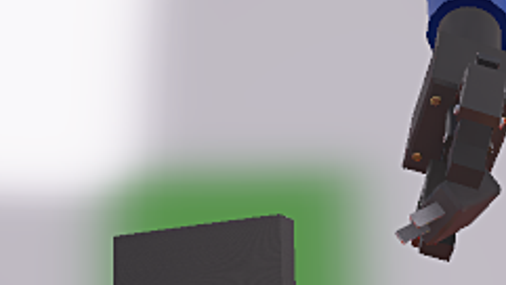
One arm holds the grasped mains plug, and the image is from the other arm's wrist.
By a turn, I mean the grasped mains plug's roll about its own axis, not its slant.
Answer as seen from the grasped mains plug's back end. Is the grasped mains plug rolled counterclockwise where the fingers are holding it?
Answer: Yes
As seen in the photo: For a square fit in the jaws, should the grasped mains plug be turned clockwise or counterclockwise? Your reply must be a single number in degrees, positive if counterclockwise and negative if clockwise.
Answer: 18
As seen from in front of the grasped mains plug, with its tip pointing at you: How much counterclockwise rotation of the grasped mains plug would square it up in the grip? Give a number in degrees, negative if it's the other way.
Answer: 18
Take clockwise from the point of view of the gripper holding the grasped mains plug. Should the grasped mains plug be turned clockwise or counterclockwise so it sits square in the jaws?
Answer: Clockwise
